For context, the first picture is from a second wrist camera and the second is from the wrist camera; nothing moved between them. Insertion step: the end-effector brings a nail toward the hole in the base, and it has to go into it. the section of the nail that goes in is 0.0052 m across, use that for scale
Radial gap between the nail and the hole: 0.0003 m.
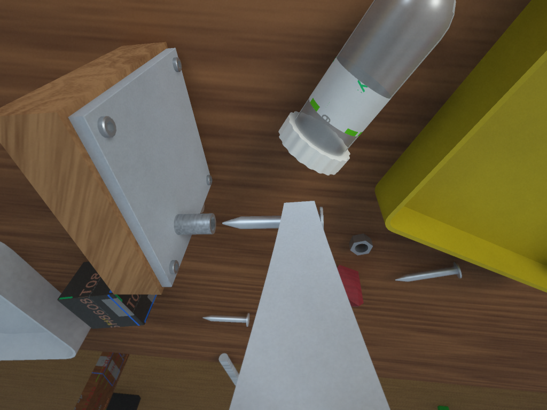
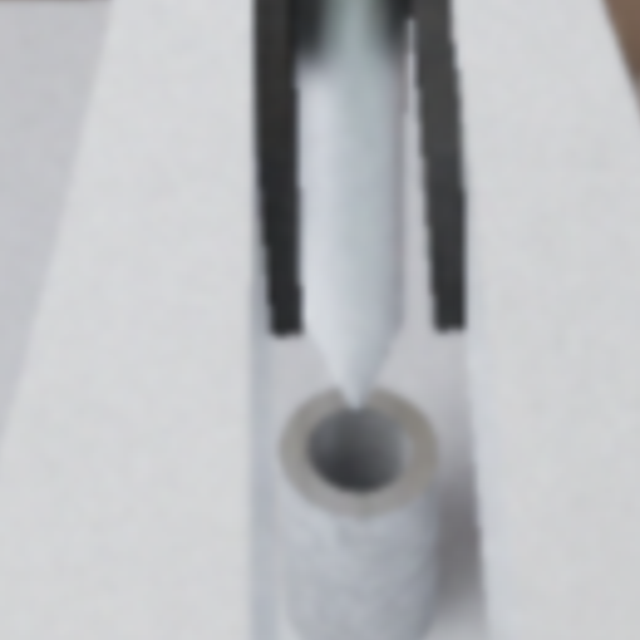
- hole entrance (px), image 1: (212, 223)
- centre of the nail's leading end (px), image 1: (222, 223)
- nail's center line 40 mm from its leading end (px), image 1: (318, 221)
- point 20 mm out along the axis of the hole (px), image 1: (259, 222)
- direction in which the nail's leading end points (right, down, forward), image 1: [-0.99, 0.03, 0.11]
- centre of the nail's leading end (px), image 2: (356, 402)
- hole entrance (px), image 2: (358, 449)
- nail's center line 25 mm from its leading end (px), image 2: (352, 84)
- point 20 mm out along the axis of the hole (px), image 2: (356, 211)
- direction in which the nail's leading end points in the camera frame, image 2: [0.07, 0.75, 0.66]
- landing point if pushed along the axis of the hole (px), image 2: (357, 448)
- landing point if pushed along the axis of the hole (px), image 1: (212, 223)

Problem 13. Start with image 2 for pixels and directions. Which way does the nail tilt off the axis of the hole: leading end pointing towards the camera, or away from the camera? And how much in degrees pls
0 degrees
